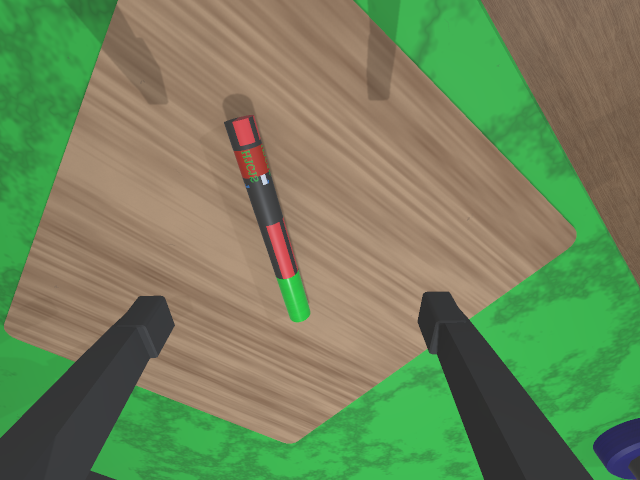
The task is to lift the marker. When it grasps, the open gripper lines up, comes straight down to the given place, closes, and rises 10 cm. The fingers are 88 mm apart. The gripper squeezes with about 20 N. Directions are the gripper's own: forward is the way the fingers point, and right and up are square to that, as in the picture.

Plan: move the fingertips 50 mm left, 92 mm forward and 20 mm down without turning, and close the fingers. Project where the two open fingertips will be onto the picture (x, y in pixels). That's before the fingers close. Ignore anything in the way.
(161, 234) and (296, 232)

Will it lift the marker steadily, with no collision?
Yes.
